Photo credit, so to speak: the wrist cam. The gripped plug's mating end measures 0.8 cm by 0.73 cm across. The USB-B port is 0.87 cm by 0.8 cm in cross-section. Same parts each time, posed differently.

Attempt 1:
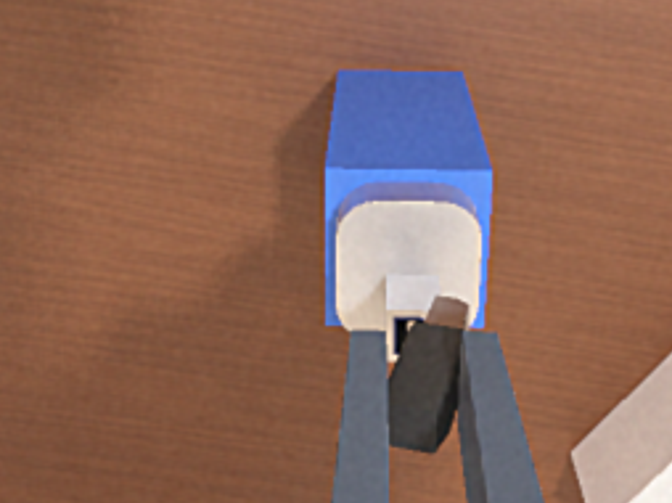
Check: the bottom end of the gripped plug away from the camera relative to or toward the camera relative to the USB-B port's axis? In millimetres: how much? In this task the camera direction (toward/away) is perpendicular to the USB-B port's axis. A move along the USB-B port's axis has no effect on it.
toward, 7.1 mm

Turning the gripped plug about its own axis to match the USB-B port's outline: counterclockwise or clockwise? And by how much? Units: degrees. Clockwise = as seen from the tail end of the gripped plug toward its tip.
clockwise, 2.9 degrees

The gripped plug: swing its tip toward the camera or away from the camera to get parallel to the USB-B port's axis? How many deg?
away, 1.2 degrees

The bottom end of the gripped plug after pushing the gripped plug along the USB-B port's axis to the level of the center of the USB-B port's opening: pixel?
(451, 303)

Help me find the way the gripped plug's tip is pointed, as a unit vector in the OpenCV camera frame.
[0.28, -0.34, 0.90]

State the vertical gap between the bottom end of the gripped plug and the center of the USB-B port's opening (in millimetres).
3.6 mm

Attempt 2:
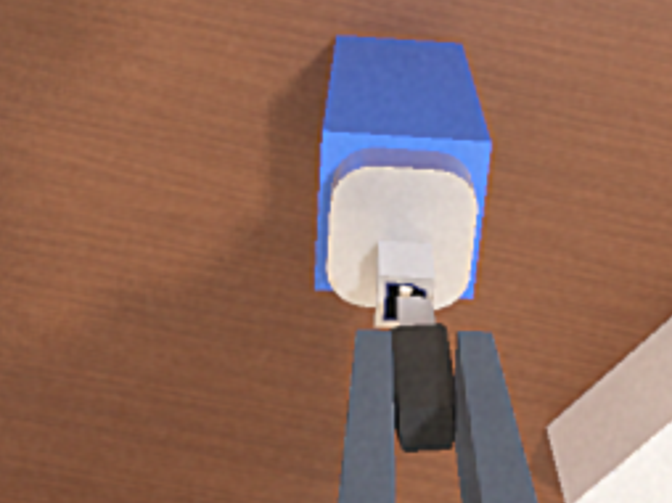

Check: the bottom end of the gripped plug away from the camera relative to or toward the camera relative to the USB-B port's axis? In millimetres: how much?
toward, 0.2 mm

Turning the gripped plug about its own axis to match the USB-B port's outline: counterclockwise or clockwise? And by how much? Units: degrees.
clockwise, 7.5 degrees

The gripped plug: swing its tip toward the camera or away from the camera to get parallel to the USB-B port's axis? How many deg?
away, 0.1 degrees

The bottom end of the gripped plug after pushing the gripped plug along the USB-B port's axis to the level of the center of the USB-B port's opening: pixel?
(414, 301)

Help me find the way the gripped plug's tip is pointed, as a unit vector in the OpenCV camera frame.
[-0.01, -0.34, 0.94]

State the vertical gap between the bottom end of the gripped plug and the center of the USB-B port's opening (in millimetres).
4.2 mm

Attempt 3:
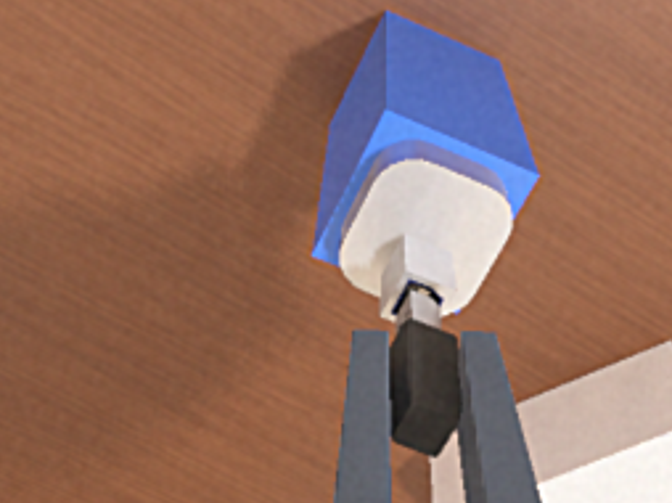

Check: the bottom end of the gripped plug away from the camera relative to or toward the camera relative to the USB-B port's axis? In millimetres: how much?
away, 0.1 mm

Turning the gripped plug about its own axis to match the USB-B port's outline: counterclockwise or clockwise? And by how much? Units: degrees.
0.0 degrees

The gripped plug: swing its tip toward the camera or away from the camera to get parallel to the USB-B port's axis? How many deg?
toward, 0.4 degrees

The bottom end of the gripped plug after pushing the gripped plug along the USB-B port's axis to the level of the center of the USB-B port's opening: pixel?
(418, 304)

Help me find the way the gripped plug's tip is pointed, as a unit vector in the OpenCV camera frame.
[0.01, -0.36, 0.93]

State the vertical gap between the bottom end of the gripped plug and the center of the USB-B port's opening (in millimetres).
2.2 mm

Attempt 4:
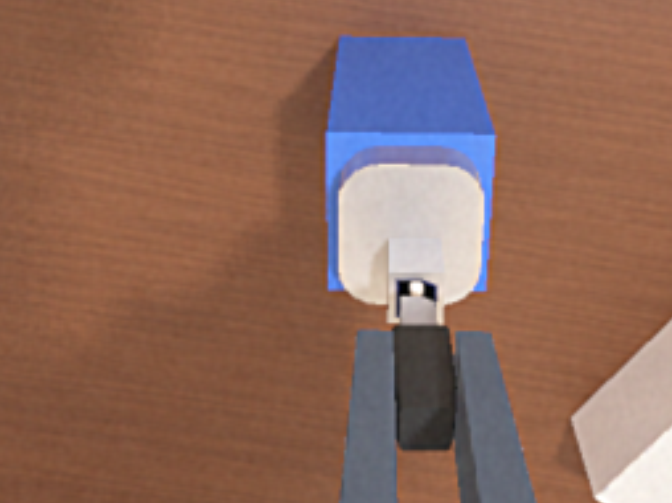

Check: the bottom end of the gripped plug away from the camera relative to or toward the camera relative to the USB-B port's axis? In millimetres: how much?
0.0 mm

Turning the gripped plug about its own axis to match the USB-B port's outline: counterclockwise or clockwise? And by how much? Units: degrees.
0.0 degrees

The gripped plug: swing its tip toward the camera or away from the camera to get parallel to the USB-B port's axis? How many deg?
0.0 degrees

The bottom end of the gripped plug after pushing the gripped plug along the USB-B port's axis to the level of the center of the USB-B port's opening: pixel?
(416, 298)

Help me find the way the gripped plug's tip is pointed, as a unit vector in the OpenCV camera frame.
[0.00, -0.33, 0.94]

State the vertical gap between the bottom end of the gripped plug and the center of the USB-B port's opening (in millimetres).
5.3 mm
